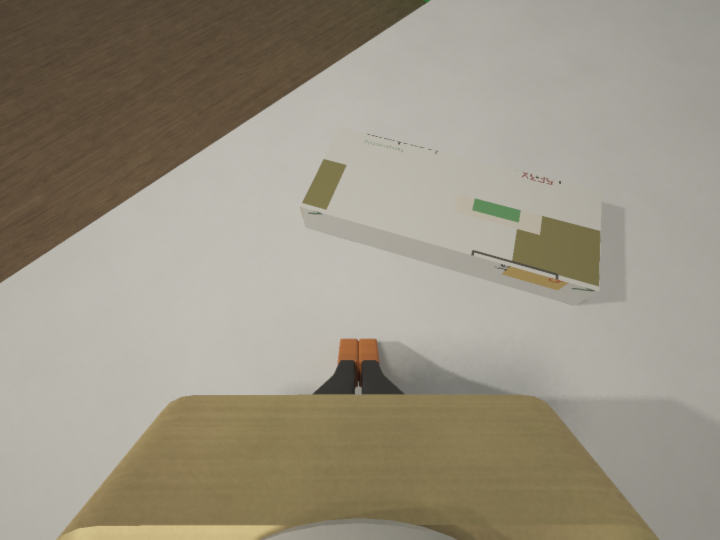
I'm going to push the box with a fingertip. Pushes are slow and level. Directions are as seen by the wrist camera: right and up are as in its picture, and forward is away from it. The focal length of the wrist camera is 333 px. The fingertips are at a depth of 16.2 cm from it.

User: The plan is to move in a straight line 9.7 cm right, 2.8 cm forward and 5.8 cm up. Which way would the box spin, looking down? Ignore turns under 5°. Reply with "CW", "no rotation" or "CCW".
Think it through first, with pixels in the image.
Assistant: The push goes from (358, 350) to (528, 237).
In the image, it goes mostly right.
The center of mass is at (448, 210). Projected to the push's height, it's at (446, 214).
The push's line passes below the center of mass.
Pushing right, below the center of mass, turns it counterclockwise.
Answer: CCW

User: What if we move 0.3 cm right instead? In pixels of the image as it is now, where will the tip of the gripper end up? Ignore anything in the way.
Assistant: (364, 350)
